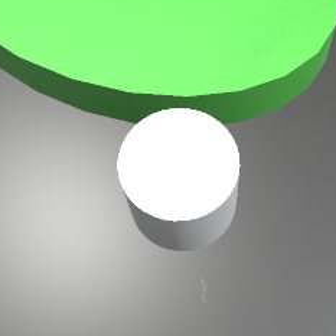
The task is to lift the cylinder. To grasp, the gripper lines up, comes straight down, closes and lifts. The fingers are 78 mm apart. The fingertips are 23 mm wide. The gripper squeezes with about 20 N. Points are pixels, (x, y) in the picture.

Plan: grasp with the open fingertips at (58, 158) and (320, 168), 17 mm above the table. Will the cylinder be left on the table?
No
